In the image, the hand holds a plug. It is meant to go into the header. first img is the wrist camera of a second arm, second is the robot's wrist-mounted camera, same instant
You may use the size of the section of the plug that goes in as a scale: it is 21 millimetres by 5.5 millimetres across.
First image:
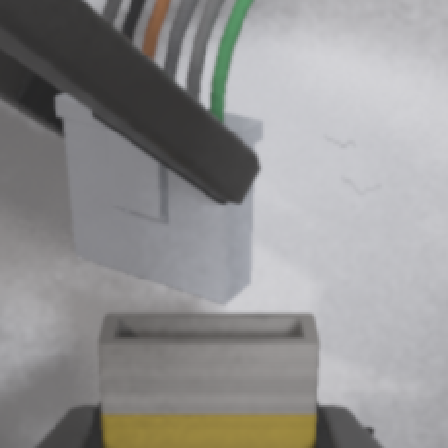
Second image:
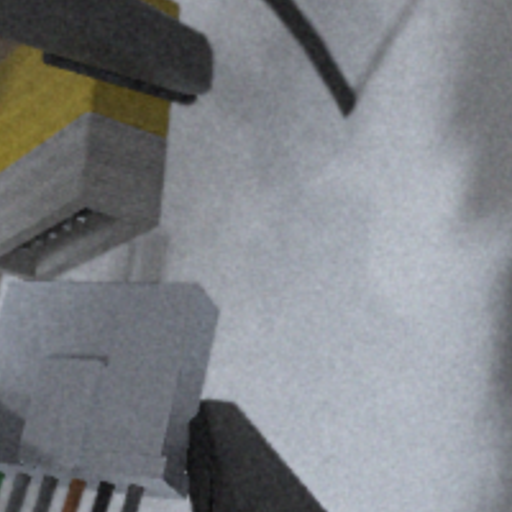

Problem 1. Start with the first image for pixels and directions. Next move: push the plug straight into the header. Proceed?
No. Swing the plug's rear end 8.8° away from the camera, pivoting on its leading end. Turn it 32.9° counterclockwise, as seen from its rear end. Move the plug 5.4 mm right and 3.9 mm towards the camera. Then push it straight in.
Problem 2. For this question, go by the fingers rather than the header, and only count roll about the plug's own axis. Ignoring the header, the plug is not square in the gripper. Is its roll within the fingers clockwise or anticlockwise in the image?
Anticlockwise
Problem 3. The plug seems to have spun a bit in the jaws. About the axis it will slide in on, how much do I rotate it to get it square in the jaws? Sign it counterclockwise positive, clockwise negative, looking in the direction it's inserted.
-27.1°
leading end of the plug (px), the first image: (161, 271)
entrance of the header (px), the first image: (209, 327)
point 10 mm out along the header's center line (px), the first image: (209, 244)
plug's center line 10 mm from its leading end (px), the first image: (158, 191)
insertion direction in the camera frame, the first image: [0.00, 0.91, 0.42]
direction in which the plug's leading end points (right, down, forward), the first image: [0.00, 0.83, 0.56]
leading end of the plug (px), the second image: (112, 292)
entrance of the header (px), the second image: (58, 245)
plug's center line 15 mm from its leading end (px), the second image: (76, 435)
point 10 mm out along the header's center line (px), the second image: (47, 339)
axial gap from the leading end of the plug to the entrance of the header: 5.5 mm
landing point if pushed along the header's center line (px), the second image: (118, 240)
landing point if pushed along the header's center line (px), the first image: (162, 315)
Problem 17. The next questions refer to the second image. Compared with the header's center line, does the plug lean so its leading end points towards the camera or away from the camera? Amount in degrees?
away, 4.2°
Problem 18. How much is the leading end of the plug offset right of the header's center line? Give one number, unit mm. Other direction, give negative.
5.9
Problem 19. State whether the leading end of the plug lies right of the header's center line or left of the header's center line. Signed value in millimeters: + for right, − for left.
5.9
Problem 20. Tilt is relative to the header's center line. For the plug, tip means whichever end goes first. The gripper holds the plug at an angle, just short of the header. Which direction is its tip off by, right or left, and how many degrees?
Right, 7.7 degrees
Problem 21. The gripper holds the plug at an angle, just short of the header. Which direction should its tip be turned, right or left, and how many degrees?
Left, 7.7 degrees
